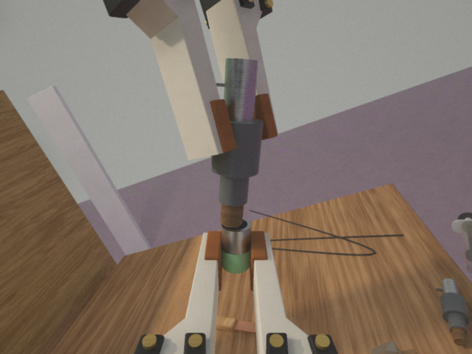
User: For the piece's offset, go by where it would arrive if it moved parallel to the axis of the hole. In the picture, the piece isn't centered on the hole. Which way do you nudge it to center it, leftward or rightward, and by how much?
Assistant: Rightward, 2.4 mm

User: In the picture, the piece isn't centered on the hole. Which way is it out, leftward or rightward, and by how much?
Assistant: Leftward, 2.4 mm

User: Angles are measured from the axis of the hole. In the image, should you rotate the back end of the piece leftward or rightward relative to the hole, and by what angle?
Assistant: Leftward, 3°

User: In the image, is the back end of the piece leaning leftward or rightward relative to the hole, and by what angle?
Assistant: Rightward, 3°

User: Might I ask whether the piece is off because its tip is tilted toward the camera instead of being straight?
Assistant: Yes
